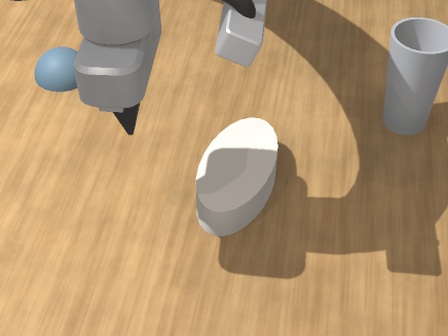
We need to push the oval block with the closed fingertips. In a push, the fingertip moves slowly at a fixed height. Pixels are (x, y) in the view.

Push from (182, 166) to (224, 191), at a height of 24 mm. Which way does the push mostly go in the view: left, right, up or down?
right

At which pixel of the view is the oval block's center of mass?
(237, 174)

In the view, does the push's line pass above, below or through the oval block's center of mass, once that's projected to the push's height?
Below it

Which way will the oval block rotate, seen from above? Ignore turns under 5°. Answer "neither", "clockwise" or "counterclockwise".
counterclockwise
